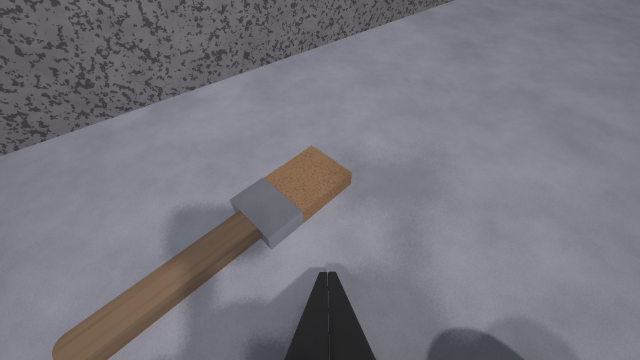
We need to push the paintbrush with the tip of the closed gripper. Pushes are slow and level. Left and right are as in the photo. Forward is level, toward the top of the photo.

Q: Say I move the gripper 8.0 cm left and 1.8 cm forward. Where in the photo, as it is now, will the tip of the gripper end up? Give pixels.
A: (186, 254)

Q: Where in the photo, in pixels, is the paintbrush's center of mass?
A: (248, 225)

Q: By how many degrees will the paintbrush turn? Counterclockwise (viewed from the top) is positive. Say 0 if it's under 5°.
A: -15

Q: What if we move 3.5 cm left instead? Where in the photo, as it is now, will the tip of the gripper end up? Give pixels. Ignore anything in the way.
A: (259, 286)
